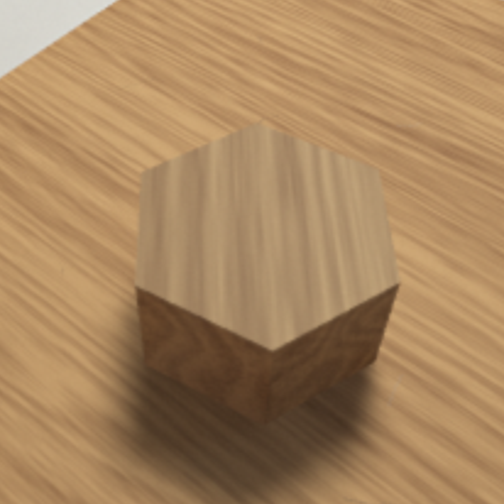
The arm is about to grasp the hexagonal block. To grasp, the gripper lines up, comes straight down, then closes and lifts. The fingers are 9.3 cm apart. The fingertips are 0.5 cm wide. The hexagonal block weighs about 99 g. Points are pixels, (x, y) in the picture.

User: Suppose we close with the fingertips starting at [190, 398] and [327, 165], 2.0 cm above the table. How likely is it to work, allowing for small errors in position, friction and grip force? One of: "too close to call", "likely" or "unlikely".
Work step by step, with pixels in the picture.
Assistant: Way in: clear.
The fingers overlap it by 2.1 cm from their tips.
Width at the pads: 6.7 cm
Once gripped, the pads press on it head-on.
Weight: about 99 g
Center of mass: [260, 268], 0.2 cm horizontally from the middle of where it's gripped
The pads can hold that.
Answer: likely
